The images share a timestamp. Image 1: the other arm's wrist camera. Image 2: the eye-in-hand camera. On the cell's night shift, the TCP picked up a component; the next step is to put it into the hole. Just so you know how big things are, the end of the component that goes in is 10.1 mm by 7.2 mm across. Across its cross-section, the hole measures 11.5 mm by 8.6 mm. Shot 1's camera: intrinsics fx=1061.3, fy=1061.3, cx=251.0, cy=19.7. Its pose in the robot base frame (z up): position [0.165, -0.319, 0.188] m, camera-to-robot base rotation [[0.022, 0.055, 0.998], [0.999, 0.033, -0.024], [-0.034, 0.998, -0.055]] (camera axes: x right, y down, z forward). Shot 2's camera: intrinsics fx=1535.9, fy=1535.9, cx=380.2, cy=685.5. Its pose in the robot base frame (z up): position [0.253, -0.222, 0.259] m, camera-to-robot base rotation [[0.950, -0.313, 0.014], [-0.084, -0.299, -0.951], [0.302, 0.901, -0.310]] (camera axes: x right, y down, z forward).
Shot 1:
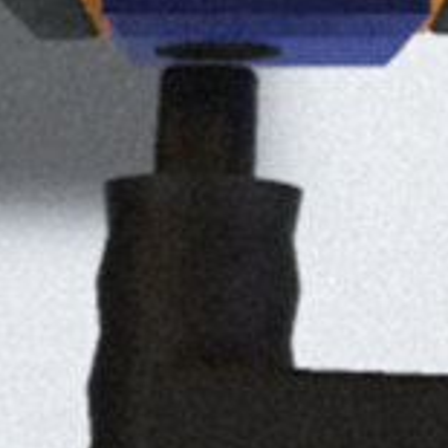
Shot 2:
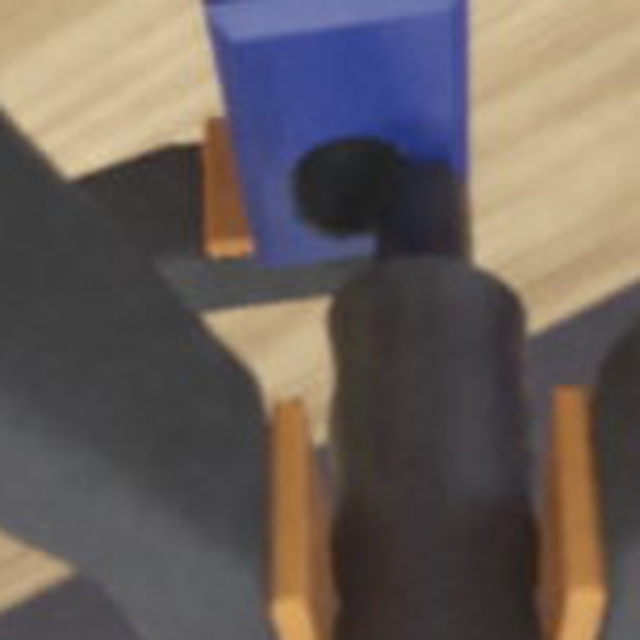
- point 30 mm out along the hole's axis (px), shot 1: [217, 386]
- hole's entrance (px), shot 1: [218, 52]
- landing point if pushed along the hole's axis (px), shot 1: [209, 63]
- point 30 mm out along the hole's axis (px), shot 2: [403, 533]
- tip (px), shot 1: [209, 73]

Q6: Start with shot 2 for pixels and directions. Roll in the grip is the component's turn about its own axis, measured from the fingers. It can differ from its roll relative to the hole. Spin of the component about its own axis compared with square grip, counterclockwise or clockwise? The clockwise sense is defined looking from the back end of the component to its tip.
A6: counterclockwise
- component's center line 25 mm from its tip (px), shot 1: [195, 335]

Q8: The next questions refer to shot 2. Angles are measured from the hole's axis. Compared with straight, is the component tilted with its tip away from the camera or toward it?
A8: It's tilted with its tip toward the camera.

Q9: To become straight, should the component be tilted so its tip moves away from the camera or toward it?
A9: It should be tilted so its tip moves away from the camera.
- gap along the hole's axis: 1.0 mm

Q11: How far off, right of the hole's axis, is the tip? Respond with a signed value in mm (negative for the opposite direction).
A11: 5.4
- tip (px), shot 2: [422, 198]
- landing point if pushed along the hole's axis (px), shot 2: [420, 187]

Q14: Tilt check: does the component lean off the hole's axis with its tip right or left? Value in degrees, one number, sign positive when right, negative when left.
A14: 7
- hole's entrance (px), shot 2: [350, 190]
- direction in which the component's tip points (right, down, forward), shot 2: [-0.02, -0.95, 0.30]

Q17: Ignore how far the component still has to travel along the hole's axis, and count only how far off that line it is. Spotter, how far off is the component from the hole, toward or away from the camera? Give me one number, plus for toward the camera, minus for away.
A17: -1.2 mm

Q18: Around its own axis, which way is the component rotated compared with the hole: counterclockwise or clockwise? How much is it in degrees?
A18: counterclockwise, 8°

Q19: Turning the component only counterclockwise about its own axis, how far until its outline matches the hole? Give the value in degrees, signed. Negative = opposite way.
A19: -8
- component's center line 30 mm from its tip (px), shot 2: [435, 552]

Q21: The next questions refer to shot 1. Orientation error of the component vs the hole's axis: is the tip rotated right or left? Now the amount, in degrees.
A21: right, 3°
